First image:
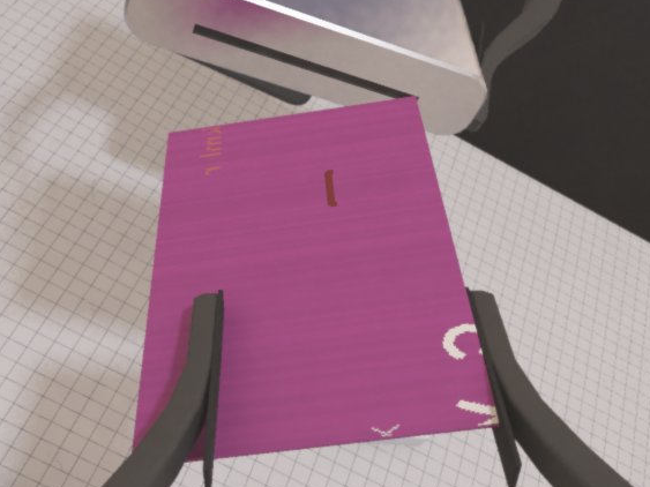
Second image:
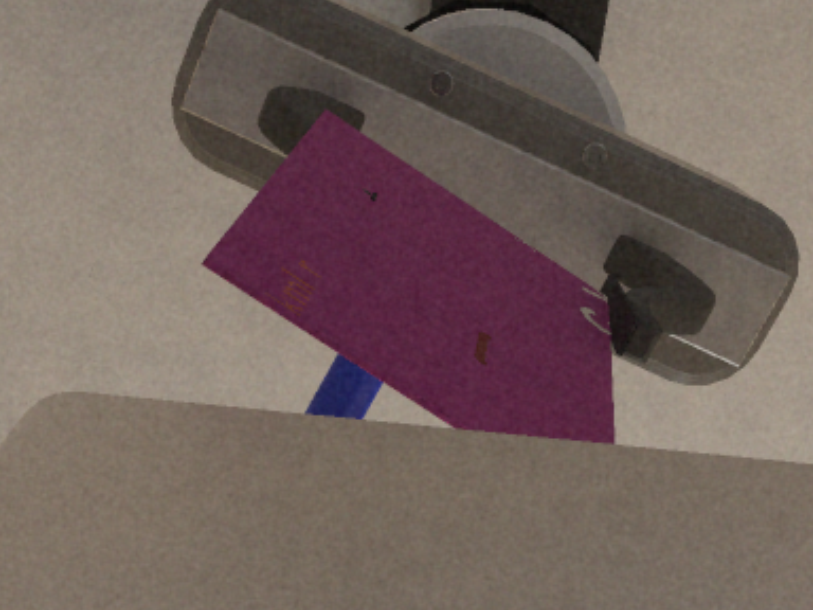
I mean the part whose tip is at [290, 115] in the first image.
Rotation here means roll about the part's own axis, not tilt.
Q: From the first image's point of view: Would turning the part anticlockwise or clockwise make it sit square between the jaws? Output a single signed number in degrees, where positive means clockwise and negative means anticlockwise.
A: 8
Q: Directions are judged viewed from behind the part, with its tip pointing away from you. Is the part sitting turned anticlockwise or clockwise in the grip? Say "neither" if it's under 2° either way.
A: Anticlockwise
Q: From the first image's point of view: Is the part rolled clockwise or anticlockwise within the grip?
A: Anticlockwise
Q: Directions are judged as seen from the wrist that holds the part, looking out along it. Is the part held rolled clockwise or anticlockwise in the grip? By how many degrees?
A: Anticlockwise, 8°
